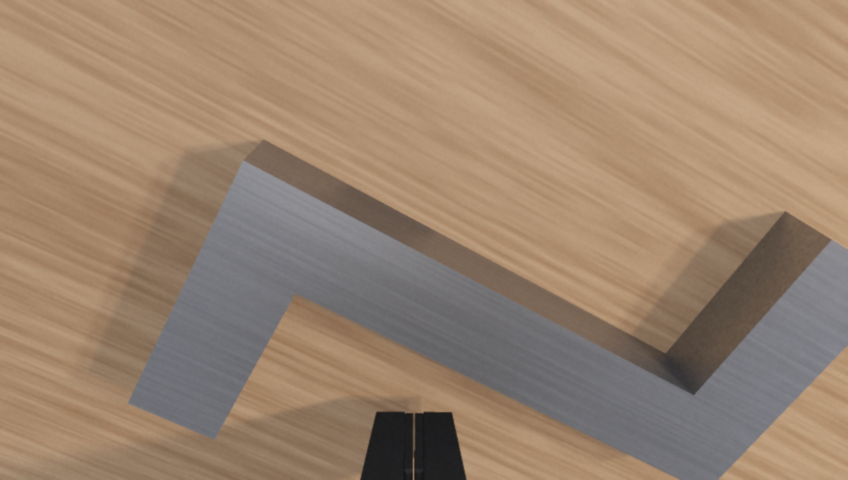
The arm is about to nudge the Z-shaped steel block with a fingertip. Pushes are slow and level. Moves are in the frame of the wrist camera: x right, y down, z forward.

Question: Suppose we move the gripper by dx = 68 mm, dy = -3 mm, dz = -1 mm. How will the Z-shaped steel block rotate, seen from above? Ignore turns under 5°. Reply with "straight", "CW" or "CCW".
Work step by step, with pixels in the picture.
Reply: The push goes from (413, 440) to (733, 427).
In the picture, it goes mostly right.
The center of mass is at (497, 326).
The push's line passes below the center of mass.
Pushing right, below the center of mass, turns it counterclockwise.
Answer: CCW
